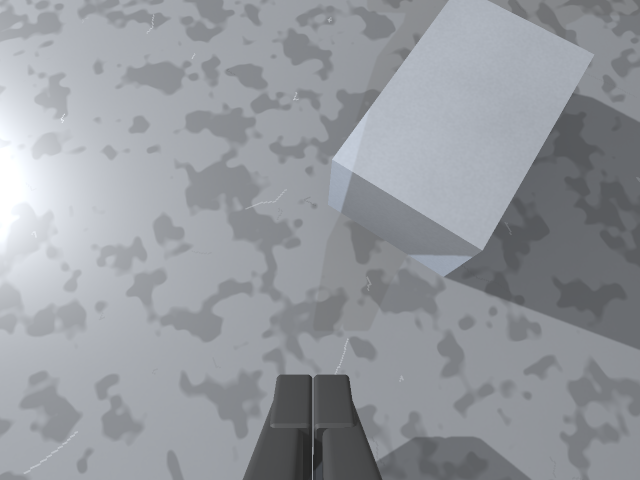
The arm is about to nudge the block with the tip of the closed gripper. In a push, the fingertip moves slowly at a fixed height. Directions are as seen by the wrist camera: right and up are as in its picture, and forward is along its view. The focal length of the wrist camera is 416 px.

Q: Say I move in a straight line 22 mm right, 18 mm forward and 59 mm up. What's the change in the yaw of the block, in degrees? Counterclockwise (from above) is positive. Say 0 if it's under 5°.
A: -14
